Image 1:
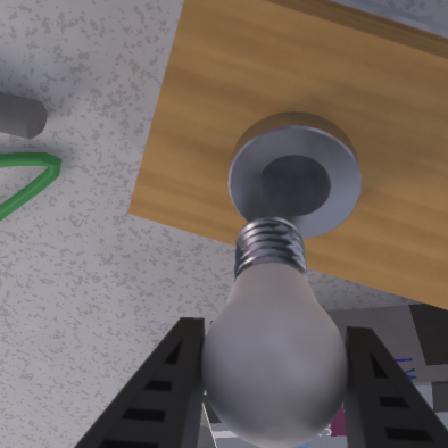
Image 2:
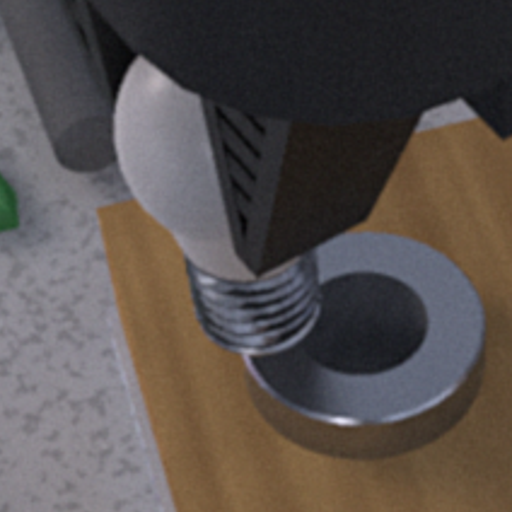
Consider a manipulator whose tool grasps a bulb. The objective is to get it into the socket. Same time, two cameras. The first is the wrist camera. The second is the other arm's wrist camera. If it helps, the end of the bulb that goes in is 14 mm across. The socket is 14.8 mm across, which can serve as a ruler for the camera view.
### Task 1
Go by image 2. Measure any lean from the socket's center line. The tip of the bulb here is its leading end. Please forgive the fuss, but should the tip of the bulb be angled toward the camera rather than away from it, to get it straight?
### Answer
Yes

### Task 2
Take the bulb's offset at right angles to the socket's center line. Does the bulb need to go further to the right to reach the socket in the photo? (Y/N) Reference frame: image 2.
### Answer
Y

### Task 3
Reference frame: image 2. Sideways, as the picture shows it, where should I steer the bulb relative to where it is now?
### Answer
Further right

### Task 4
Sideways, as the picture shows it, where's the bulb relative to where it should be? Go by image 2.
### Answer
Too far left

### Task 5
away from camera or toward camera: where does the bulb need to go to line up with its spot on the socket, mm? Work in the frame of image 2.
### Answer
away from camera, 0.7 mm

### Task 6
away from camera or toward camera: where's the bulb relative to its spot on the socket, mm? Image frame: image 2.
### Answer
toward camera, 0.7 mm
